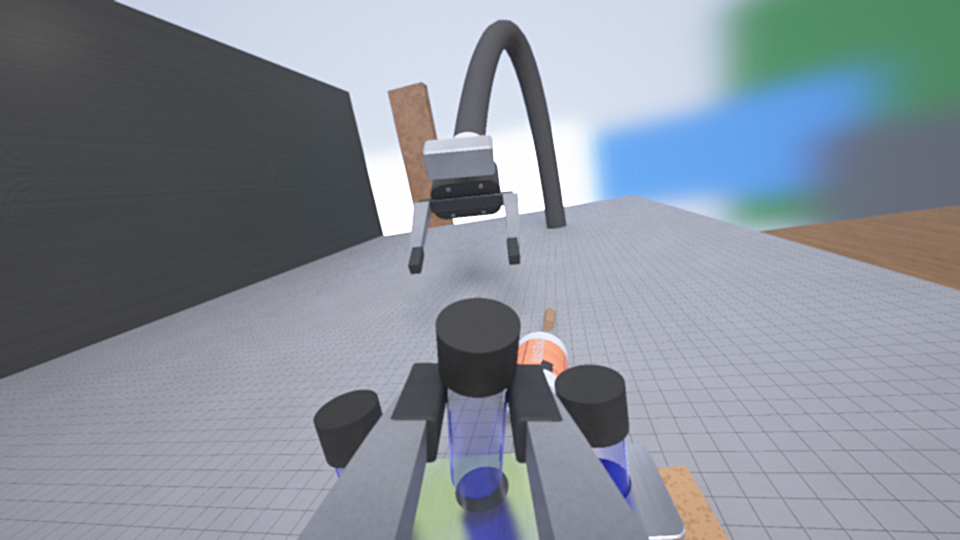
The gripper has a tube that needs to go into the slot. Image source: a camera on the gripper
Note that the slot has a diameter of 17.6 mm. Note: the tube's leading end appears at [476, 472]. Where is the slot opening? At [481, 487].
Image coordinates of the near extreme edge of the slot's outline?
[487, 511]
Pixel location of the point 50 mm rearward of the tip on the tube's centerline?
[477, 356]
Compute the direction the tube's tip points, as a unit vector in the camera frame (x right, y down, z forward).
[-0.02, 0.86, 0.51]
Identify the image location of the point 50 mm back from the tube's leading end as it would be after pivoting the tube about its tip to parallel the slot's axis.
[444, 327]
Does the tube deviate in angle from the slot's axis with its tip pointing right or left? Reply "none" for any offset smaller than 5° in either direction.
left
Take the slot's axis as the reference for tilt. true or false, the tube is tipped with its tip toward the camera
false
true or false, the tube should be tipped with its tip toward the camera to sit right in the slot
true
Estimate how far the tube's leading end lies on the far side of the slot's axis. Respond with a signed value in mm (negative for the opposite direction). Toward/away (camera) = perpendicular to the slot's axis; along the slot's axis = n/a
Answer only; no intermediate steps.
-0.3
